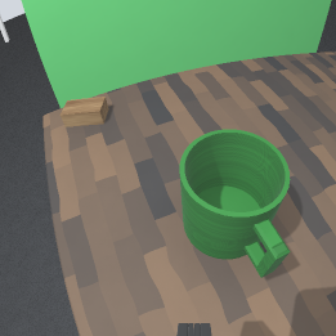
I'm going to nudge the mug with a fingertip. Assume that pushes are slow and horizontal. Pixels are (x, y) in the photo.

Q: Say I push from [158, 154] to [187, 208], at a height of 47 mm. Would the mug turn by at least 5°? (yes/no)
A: yes
